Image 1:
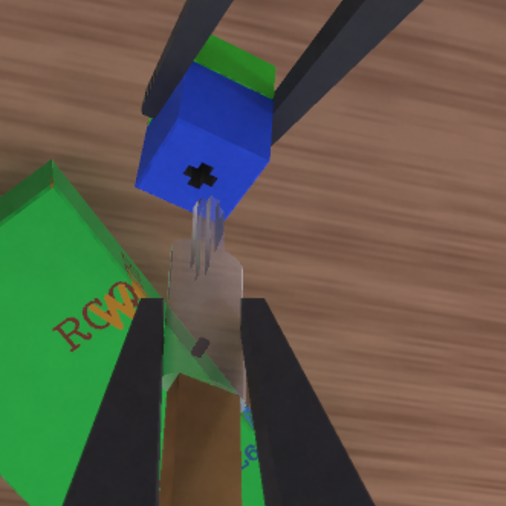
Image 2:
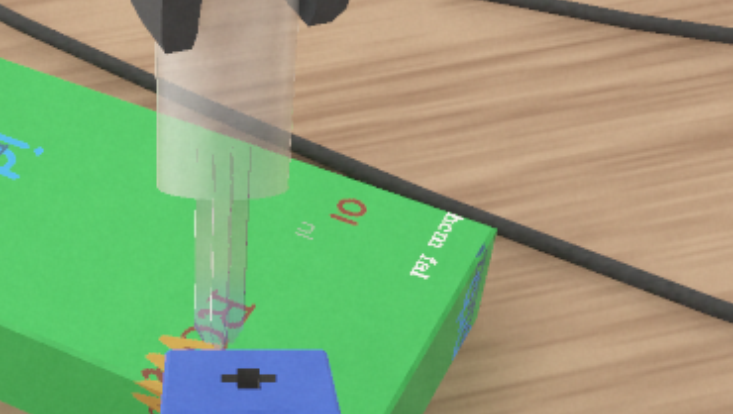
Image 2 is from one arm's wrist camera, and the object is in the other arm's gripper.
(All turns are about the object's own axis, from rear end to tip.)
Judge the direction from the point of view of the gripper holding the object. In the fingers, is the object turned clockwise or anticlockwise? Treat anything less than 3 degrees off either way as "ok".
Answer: Clockwise
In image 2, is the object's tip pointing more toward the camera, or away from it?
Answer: Away
